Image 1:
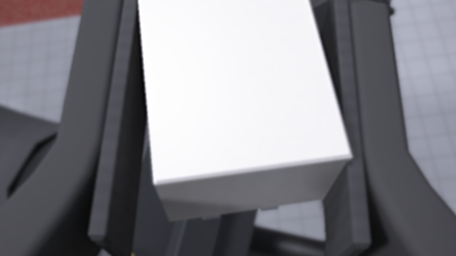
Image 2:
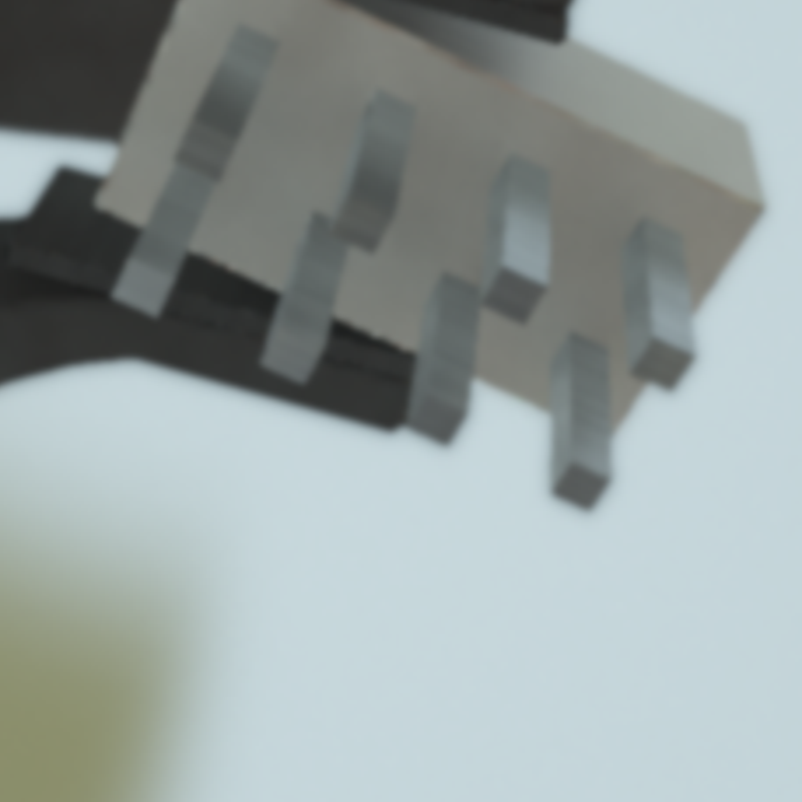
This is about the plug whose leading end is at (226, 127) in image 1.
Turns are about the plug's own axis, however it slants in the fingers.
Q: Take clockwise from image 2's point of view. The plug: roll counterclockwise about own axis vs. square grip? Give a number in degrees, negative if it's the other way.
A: -10
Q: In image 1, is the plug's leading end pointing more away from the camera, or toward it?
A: away
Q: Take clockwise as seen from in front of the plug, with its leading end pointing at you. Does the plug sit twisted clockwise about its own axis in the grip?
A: yes
